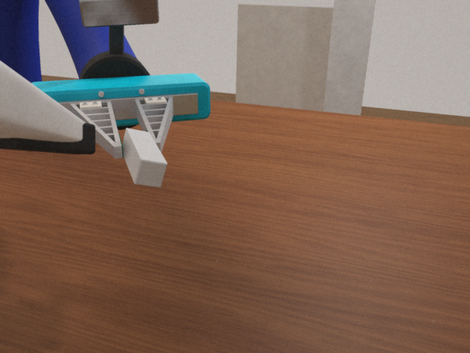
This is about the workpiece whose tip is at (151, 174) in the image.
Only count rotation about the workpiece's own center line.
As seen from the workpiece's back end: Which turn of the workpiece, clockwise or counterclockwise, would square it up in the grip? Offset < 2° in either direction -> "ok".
Clockwise
